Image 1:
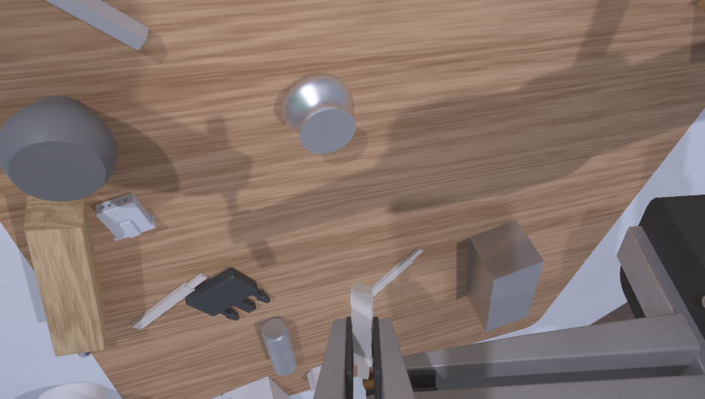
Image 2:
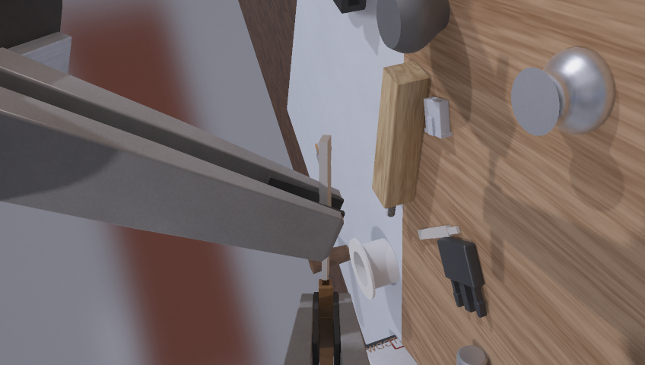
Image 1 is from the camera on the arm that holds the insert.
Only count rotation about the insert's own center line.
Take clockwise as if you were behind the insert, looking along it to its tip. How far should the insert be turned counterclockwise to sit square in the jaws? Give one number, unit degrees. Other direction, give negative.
11
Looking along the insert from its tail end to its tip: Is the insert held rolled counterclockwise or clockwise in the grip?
Clockwise
